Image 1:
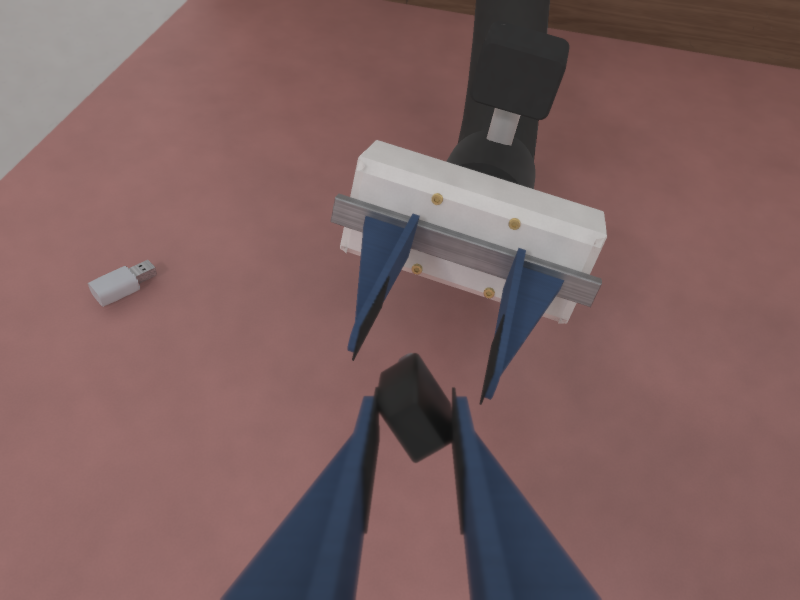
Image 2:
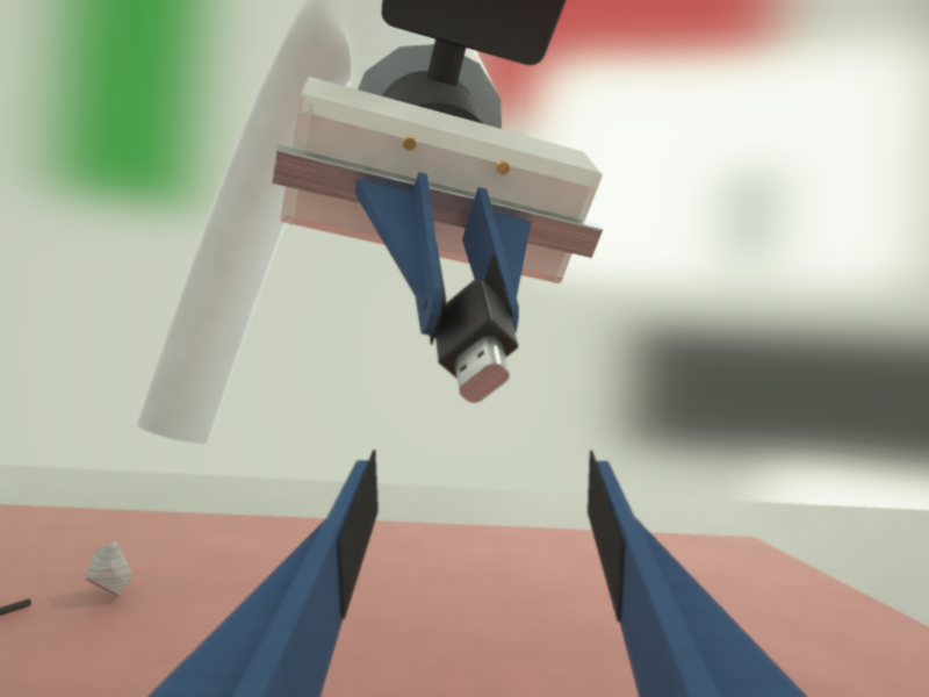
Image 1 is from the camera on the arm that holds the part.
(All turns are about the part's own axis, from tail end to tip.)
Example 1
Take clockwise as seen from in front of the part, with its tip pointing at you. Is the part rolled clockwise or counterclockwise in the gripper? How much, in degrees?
32° clockwise
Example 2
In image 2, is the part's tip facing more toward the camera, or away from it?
Toward
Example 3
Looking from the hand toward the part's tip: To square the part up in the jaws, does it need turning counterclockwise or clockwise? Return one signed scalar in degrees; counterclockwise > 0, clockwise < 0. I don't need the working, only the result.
-32
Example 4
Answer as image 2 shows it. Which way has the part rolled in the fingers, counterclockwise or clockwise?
Clockwise
